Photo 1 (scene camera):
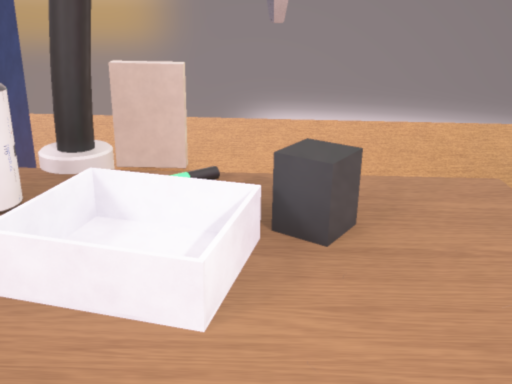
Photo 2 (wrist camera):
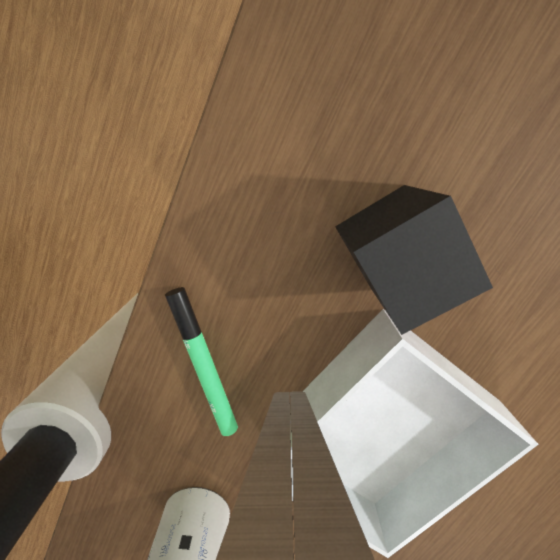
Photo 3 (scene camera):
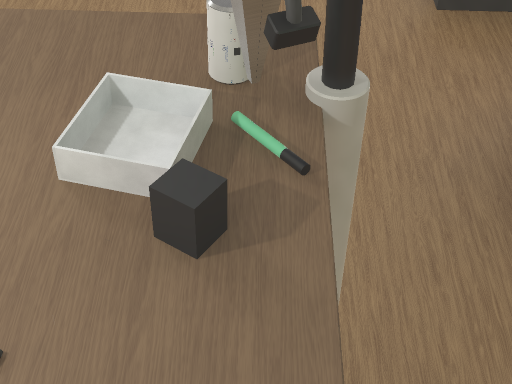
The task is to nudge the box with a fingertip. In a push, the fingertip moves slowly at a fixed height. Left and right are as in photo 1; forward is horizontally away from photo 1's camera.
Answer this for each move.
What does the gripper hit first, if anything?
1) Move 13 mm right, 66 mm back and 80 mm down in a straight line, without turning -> Nothing
